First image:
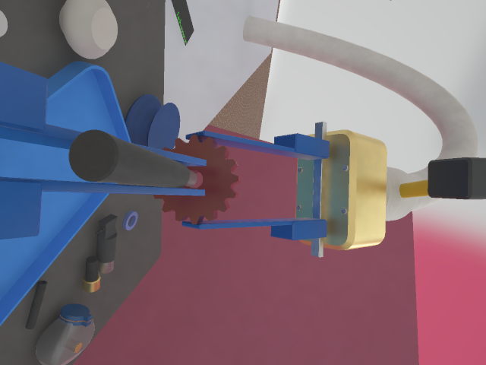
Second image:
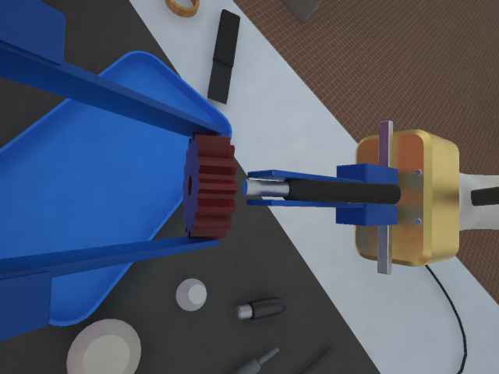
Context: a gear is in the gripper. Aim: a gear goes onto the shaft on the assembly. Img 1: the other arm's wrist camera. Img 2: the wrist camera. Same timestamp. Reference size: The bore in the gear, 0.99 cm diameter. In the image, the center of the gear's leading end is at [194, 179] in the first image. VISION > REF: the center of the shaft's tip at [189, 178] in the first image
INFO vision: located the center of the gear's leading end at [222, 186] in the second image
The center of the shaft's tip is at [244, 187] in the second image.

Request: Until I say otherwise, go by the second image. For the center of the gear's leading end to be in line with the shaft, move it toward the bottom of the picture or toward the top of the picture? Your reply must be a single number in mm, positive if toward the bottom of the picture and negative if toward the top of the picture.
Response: -0.2
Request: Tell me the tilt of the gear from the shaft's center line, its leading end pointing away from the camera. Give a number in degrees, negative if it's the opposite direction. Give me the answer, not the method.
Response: 0
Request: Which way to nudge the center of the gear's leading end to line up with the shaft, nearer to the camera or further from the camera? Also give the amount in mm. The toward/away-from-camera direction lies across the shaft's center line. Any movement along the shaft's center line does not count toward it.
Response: Nearer, 0.1 mm
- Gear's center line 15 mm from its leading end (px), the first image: [199, 180]
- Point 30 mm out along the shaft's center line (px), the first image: [201, 181]
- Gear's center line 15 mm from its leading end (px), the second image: [191, 185]
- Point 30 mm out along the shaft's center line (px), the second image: [183, 184]
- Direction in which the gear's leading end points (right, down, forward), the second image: [0.95, 0.04, 0.32]
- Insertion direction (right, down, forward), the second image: [0.95, 0.04, 0.32]
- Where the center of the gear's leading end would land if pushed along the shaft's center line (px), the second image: [244, 187]
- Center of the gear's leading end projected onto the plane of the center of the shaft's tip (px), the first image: [189, 178]
